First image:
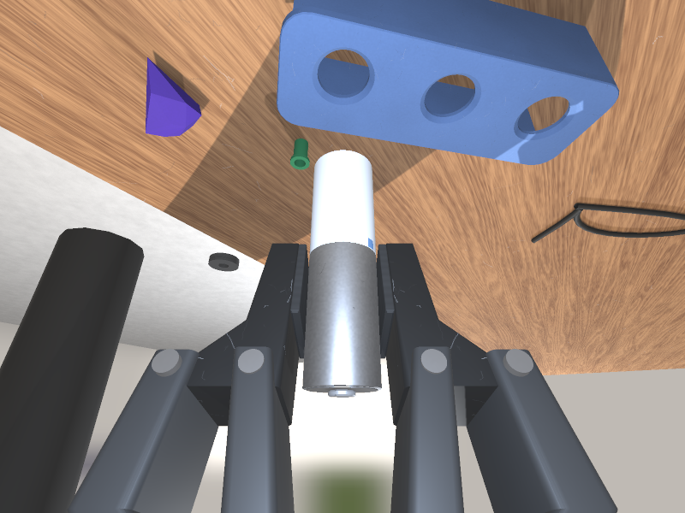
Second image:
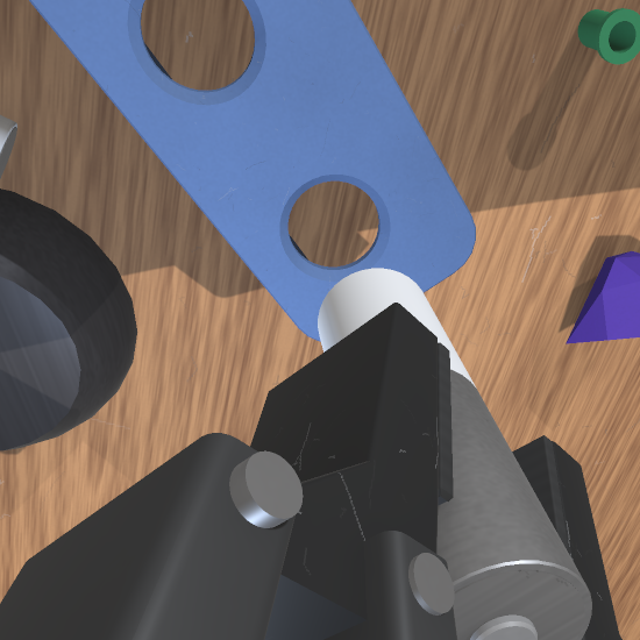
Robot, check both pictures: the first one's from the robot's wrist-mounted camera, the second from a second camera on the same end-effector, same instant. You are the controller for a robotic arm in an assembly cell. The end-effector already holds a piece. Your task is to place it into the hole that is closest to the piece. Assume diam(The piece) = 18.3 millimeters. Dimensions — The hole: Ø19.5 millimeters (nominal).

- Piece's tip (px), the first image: [343, 170]
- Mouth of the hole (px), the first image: [343, 78]
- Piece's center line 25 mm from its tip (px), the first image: [342, 239]
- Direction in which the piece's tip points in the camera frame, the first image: [0.00, -0.90, 0.44]
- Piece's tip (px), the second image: [373, 320]
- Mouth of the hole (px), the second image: [336, 230]
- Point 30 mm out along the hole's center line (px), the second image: [359, 288]
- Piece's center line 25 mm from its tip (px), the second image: [406, 402]
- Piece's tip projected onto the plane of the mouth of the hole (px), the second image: [337, 228]
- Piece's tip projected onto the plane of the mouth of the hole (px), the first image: [343, 79]
